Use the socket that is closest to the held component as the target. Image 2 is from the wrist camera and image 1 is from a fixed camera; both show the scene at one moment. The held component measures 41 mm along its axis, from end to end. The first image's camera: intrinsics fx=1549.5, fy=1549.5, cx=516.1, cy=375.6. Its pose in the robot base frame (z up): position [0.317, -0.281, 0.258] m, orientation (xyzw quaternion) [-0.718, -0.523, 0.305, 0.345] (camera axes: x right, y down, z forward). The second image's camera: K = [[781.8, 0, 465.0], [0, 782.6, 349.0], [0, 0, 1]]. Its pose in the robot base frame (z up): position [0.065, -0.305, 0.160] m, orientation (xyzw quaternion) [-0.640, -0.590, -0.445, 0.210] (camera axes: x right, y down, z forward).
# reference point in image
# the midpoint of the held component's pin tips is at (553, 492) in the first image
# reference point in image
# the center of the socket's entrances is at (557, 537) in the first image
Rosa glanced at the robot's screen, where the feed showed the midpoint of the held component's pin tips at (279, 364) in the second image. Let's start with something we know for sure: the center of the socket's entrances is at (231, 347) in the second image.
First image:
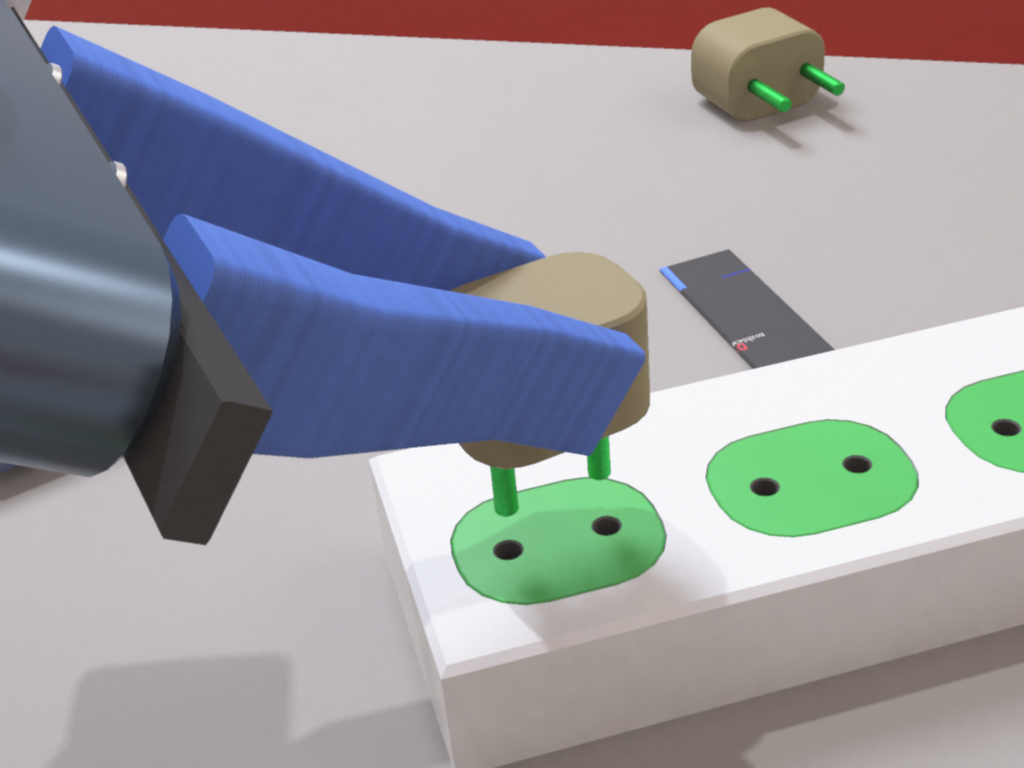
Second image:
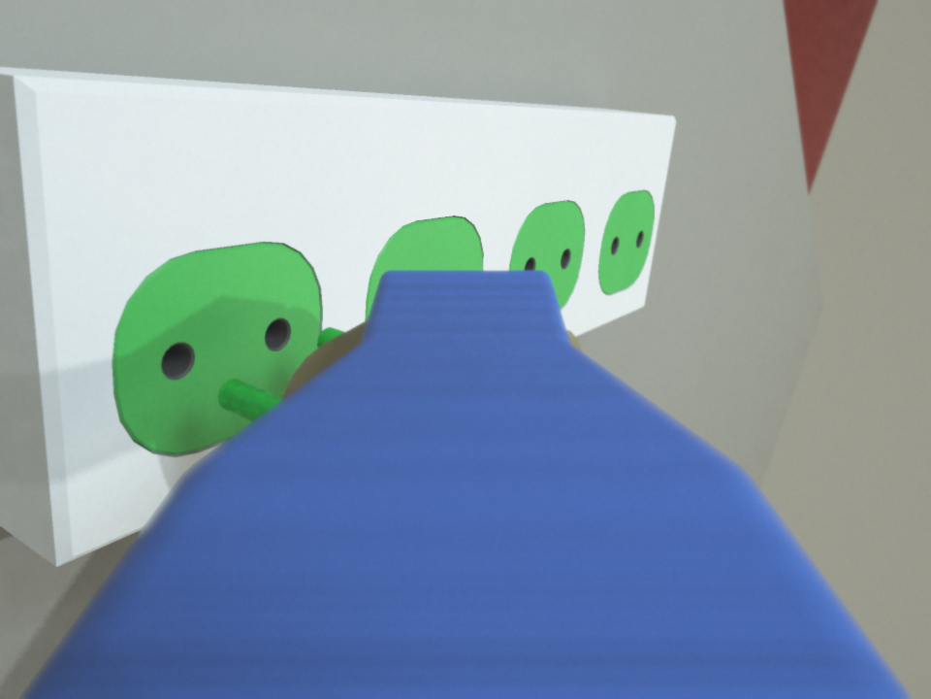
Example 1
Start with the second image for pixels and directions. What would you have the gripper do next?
Roll the held component 11° clockwise, as seen from its back end. Then push it straight in.
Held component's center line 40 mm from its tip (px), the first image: (538, 306)
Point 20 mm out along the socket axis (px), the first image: (550, 452)
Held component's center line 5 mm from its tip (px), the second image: (303, 373)
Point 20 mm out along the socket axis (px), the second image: (325, 383)
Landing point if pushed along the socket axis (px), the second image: (231, 346)
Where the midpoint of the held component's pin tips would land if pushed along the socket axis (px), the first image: (557, 537)
